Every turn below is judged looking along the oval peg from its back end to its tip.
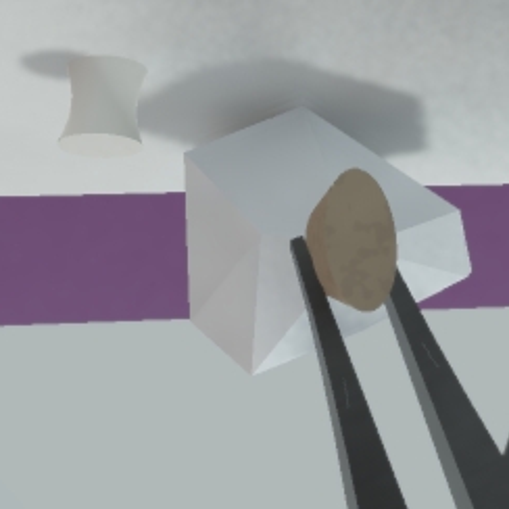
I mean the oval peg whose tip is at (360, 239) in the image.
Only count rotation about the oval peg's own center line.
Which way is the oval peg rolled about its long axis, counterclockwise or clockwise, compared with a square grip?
counterclockwise
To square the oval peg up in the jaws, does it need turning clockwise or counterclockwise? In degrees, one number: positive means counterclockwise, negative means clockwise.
-13.8
